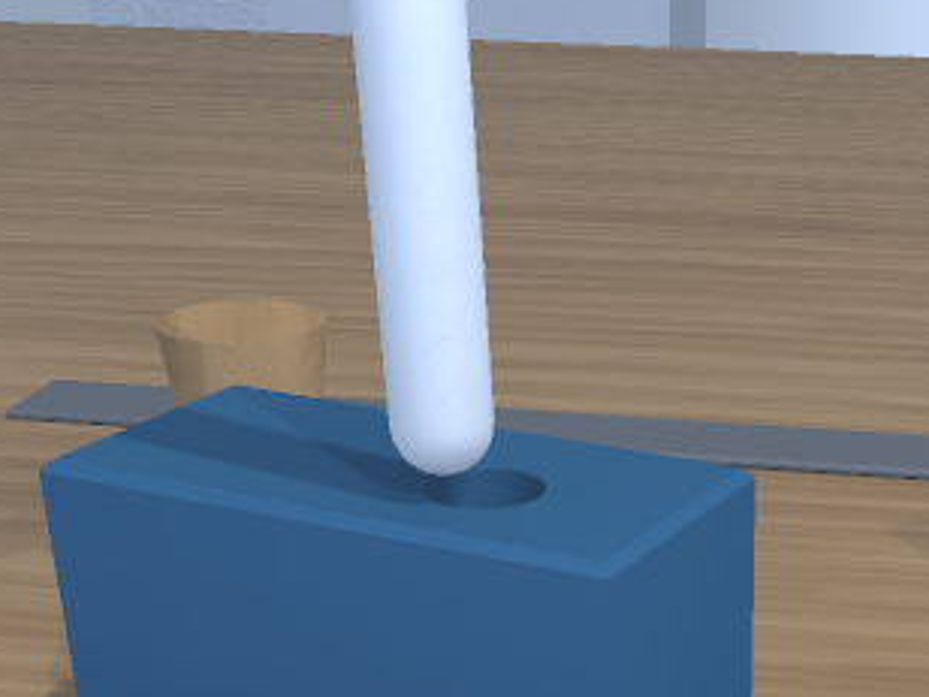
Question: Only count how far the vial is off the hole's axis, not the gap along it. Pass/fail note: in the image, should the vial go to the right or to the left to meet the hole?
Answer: To the right

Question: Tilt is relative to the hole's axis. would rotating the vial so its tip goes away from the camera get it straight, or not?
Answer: yes
